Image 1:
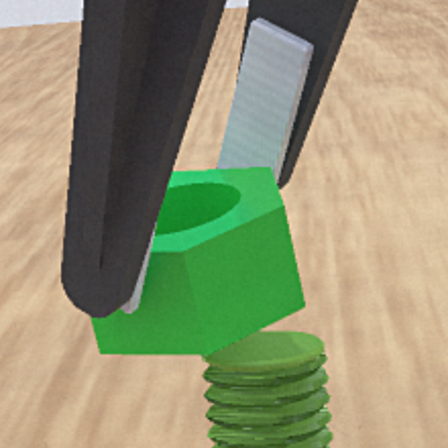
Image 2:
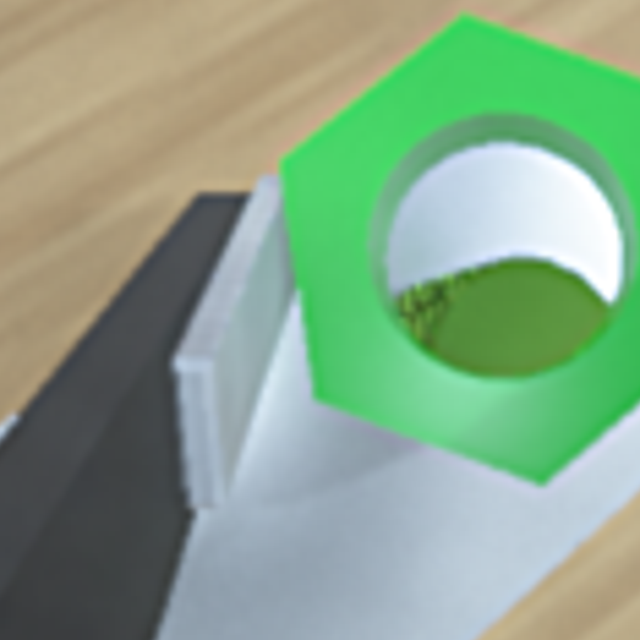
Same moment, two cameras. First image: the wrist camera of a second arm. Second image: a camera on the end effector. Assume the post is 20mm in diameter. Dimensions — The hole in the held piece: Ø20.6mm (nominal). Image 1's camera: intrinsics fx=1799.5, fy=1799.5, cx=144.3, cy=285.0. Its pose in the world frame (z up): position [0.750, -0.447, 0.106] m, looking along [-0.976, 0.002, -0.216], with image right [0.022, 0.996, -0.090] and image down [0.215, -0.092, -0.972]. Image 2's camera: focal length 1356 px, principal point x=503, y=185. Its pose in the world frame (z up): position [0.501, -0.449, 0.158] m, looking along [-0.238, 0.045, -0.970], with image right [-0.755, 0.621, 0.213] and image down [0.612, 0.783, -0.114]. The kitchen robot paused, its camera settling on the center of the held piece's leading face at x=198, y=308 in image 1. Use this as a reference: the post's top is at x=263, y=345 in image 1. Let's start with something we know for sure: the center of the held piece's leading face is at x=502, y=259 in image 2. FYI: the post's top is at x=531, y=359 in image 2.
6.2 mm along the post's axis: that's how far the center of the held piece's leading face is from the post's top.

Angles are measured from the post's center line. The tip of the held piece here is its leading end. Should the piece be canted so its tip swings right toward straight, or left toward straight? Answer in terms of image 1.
Left
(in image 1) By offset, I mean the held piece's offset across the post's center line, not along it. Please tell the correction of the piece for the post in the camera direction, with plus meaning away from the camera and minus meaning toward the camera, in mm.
-2.0 mm
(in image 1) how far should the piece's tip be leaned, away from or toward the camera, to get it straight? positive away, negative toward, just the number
-9.8°
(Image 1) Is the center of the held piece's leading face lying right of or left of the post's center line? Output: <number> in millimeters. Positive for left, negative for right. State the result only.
9.6
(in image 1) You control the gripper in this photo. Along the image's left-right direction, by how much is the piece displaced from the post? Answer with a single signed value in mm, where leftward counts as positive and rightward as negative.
+9.6 mm
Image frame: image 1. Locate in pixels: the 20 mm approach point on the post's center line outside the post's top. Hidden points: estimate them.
x=253, y=219
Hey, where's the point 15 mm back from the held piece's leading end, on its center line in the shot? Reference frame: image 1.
x=177, y=220
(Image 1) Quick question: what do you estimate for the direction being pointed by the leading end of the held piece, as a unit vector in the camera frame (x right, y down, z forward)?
[0.22, 0.90, 0.37]
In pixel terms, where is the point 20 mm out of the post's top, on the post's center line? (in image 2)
x=590, y=362
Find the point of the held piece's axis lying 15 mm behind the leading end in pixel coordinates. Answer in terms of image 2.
x=502, y=246
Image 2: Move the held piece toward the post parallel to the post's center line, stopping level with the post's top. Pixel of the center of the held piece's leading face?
x=488, y=263
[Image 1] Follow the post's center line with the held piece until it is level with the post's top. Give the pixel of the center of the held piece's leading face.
x=201, y=347
